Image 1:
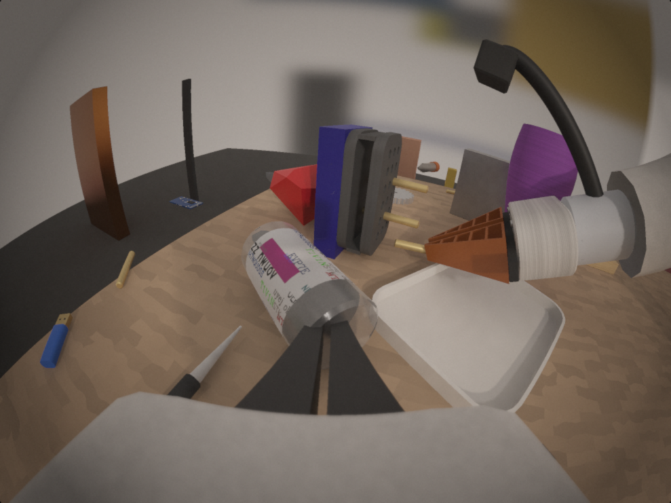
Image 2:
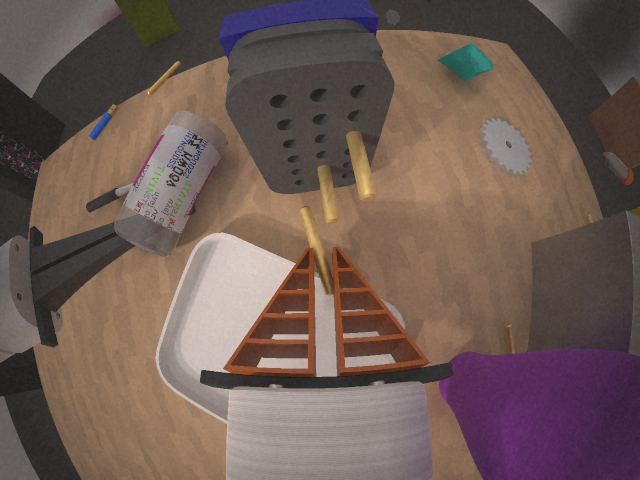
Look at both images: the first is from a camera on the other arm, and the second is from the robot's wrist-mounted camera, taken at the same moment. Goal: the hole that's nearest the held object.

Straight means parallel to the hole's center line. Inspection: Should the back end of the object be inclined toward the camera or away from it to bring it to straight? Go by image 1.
The back end should be inclined 8° toward the camera.

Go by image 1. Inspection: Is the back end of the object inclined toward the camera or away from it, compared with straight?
The back end is inclined 8° away from the camera.

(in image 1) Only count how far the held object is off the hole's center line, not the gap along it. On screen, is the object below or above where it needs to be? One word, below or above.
below

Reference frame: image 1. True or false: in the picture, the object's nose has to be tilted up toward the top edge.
True

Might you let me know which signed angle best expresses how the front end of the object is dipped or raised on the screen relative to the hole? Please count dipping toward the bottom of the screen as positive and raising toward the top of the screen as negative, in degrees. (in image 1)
+4°

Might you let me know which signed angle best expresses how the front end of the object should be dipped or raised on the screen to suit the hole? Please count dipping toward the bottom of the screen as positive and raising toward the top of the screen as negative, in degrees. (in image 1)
-4°
